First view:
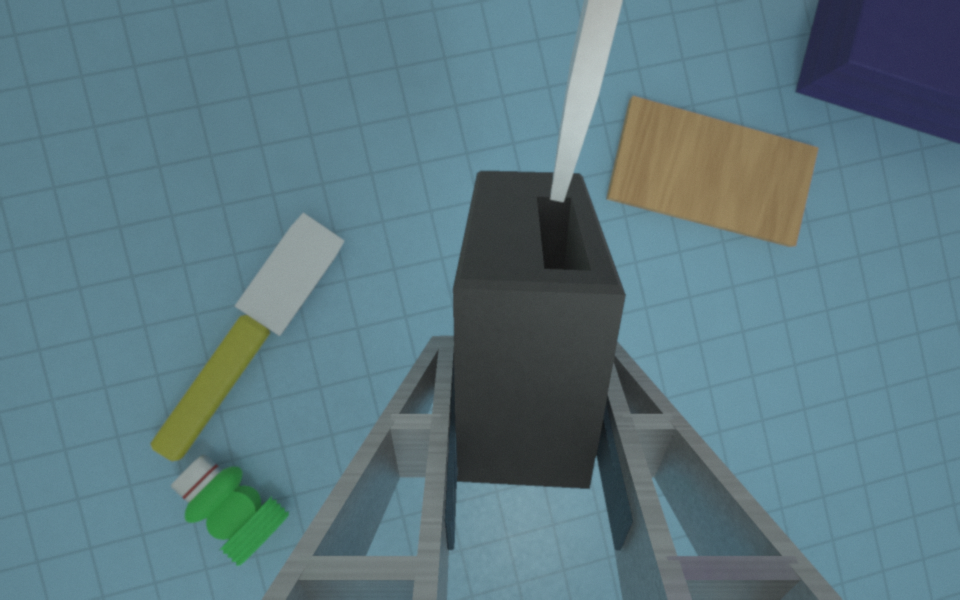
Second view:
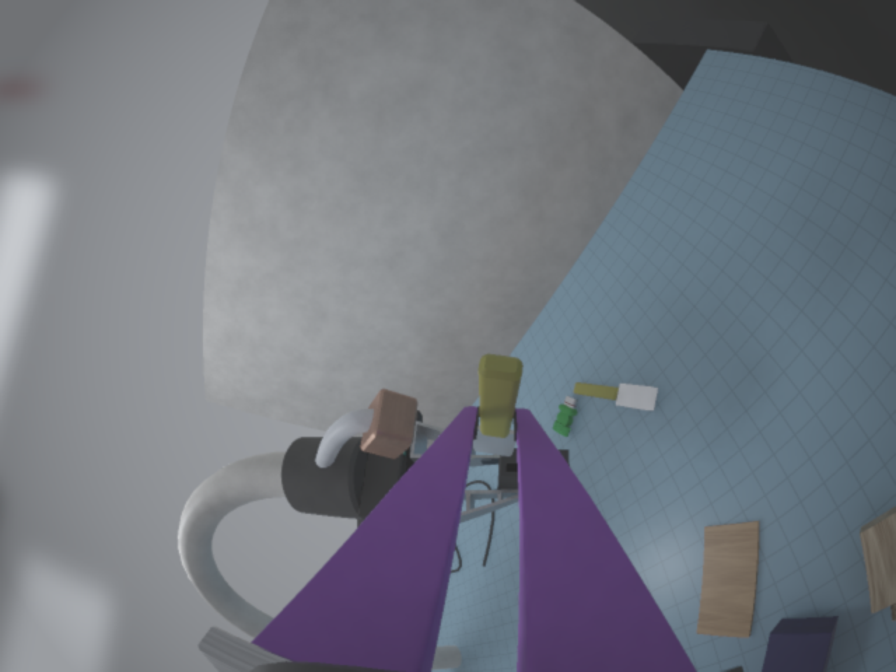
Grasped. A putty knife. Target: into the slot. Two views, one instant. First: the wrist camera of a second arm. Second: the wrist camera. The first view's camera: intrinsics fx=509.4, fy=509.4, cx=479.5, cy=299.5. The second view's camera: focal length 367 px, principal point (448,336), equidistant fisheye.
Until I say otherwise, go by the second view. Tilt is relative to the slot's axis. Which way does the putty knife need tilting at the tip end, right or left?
Right
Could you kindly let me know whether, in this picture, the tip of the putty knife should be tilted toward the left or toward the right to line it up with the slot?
The tip should be tilted toward the right.
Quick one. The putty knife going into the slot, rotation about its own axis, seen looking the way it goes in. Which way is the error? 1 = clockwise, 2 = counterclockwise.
1
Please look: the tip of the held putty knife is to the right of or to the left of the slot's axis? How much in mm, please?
23.0 mm left
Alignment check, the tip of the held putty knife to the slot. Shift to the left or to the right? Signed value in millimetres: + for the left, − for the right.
-23.0
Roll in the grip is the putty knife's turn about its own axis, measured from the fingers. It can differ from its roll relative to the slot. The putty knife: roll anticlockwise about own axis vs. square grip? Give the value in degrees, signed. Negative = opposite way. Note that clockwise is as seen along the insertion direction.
-6
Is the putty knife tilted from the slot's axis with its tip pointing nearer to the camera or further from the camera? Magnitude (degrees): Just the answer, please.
8° further
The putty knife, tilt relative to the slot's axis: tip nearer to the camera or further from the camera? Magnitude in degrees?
8° further
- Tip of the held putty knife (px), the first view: (560,164)
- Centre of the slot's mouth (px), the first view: (559,228)
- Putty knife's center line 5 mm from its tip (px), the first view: (572,110)
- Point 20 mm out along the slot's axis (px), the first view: (573,85)
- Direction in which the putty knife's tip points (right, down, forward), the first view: [-0.15, 0.84, 0.51]
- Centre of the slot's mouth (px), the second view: (527,468)
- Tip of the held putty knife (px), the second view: (492,453)
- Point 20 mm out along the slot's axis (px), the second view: (530,457)
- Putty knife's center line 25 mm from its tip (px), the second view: (493,442)
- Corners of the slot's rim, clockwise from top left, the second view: (506,463), (547,464), (547,472), (506,471)
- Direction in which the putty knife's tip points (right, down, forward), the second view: [0.09, 0.52, 0.85]
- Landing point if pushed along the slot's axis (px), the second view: (492,462)
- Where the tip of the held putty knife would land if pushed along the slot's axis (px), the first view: (546,308)
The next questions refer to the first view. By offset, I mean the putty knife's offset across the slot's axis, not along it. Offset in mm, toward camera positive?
23.0 mm
